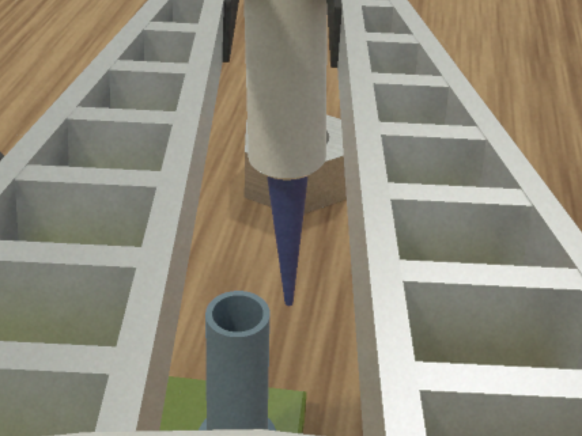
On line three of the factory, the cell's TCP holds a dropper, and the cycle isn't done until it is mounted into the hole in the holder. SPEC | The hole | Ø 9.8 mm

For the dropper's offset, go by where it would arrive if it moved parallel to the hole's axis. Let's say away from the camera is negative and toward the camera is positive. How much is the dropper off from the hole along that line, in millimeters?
+3.4 mm

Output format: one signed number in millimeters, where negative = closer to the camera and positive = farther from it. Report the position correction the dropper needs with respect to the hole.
3.4

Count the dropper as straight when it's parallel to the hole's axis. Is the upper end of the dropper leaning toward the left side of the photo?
Yes

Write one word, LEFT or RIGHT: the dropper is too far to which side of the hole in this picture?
RIGHT

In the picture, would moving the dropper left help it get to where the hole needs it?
Yes
